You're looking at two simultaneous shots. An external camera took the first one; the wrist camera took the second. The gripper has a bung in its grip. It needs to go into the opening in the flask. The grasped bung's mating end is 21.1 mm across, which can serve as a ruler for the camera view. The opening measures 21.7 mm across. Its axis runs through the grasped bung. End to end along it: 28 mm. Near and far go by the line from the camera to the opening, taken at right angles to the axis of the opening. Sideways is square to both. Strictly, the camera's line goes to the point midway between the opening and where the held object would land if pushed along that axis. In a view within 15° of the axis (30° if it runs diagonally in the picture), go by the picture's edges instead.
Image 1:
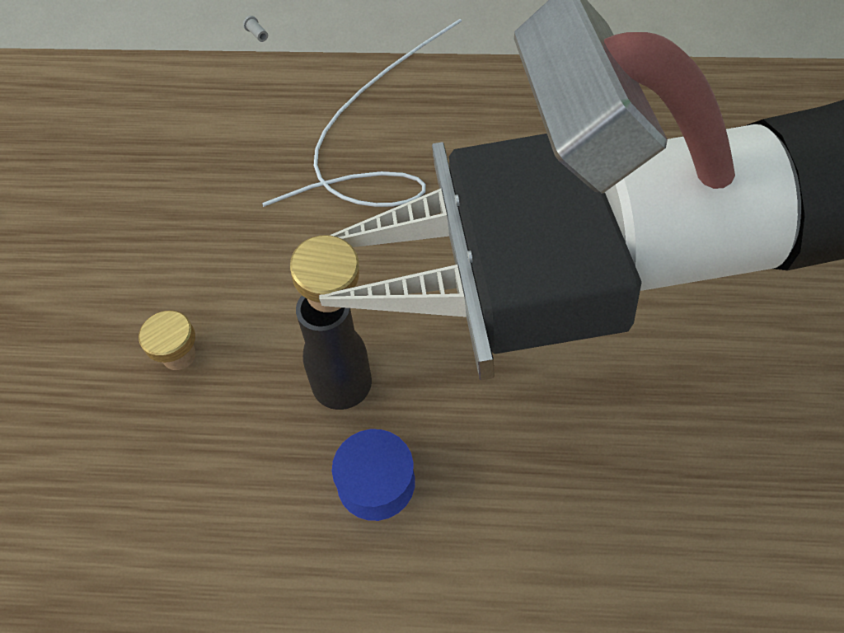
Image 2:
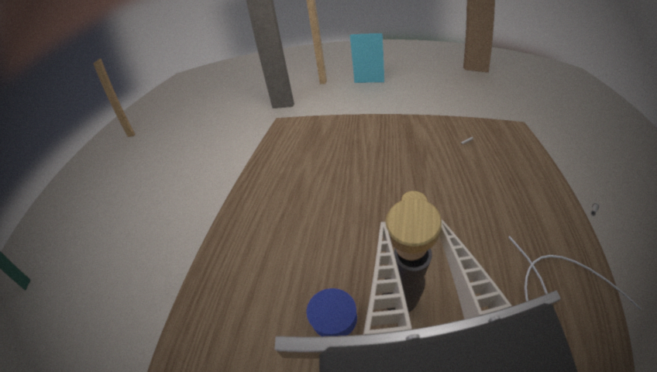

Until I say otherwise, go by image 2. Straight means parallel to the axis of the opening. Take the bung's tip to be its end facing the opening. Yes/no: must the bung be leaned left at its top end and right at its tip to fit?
no
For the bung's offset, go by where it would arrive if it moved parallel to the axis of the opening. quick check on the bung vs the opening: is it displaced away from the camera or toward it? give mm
toward the camera, 6 mm
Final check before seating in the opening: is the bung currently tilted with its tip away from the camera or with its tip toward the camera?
It is tilted with its tip 6.3° away from the camera.
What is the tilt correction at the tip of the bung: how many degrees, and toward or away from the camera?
6.3° toward the camera
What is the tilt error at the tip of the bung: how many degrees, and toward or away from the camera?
6.3° away from the camera
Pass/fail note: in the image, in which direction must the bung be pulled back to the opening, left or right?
Right
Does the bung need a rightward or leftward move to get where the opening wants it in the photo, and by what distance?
Rightward, 2 mm
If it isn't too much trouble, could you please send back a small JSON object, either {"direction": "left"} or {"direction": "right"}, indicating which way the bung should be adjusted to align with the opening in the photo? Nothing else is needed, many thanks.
{"direction": "right"}
